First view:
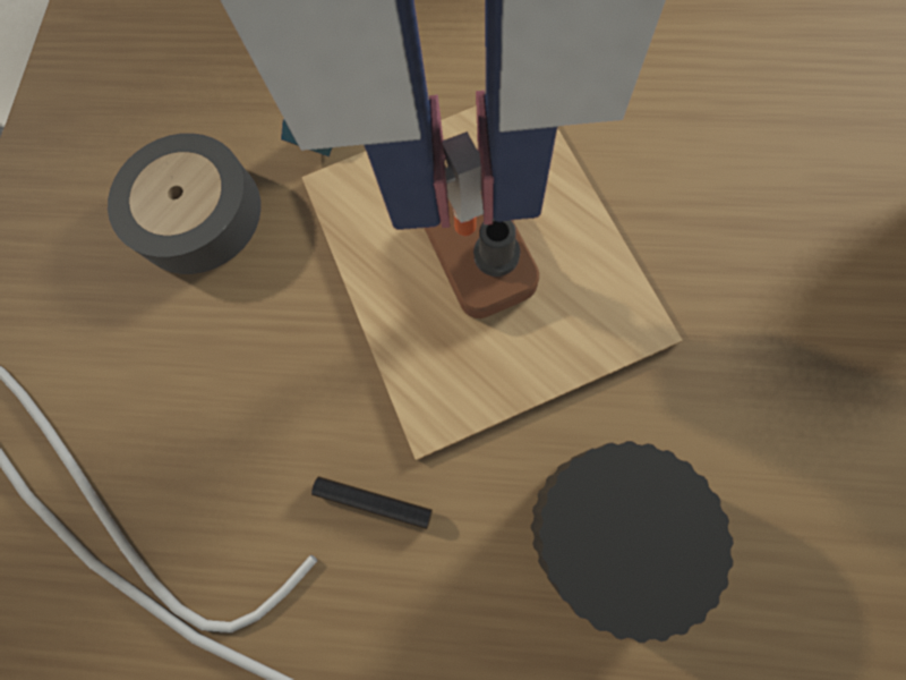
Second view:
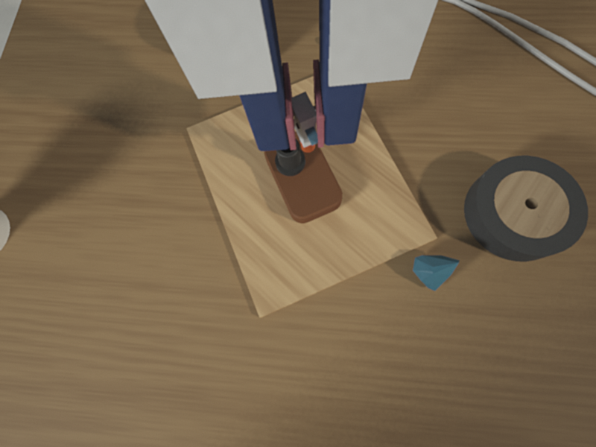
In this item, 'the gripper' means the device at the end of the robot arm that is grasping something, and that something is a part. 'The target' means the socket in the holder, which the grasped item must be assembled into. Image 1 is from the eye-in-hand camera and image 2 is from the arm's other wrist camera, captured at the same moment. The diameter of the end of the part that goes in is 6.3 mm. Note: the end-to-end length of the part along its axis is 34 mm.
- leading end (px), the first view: (465, 227)
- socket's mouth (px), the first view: (497, 231)
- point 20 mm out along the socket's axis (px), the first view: (498, 195)
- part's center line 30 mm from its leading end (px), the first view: (463, 162)
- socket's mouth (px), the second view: (287, 146)
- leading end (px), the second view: (308, 146)
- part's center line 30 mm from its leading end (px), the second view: (303, 112)
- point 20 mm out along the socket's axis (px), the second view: (283, 122)
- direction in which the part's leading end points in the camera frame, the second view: [0.08, 0.21, 0.97]
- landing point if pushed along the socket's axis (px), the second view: (308, 147)
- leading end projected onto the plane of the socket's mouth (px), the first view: (465, 229)

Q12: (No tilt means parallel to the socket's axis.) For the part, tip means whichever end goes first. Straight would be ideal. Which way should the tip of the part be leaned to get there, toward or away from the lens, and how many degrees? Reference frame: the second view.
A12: Toward the lens, 4°

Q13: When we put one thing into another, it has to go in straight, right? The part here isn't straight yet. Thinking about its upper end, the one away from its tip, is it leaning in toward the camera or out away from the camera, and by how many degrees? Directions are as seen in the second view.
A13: In toward the camera, 4 degrees.

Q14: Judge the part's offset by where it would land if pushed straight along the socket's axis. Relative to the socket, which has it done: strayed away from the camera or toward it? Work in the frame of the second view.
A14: toward

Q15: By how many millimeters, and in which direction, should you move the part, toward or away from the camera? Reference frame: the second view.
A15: 2.1 mm away from the camera

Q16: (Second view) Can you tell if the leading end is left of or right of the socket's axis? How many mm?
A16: right, 9.4 mm

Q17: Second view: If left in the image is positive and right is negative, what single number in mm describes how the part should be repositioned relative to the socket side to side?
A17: +9.4 mm

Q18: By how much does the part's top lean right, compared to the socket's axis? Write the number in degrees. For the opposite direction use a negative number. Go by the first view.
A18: 1

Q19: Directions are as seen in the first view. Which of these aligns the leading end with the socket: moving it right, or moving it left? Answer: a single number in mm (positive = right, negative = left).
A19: 9.5

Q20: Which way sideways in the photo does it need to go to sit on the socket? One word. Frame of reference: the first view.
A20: right
